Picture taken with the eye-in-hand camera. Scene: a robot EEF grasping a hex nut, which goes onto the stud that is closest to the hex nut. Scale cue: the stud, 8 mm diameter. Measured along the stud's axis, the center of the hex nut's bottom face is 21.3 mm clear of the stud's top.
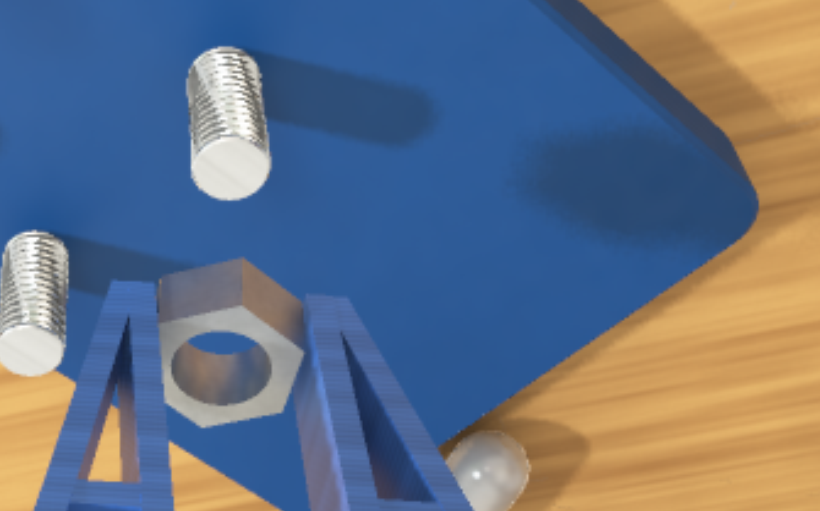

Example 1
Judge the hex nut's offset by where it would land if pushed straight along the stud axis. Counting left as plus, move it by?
-2 mm
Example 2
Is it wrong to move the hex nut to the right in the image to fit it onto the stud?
No
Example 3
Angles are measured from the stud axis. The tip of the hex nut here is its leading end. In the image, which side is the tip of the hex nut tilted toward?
Right
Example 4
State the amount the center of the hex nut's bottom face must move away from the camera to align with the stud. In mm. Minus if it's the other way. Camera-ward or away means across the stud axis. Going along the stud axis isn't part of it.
-1
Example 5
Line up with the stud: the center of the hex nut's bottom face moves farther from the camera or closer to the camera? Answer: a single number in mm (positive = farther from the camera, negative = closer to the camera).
-1
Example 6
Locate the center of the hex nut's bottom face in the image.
x=223, y=318
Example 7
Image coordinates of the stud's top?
x=231, y=170
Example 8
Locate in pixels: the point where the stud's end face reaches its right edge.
x=270, y=166
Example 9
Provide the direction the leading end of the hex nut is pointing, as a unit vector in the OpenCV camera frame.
[0.11, -0.68, 0.73]
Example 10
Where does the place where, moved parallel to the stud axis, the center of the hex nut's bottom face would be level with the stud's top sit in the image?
x=213, y=179
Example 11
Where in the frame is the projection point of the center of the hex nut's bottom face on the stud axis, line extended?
x=243, y=309
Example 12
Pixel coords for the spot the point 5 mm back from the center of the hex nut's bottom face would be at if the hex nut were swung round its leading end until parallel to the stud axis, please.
x=225, y=355
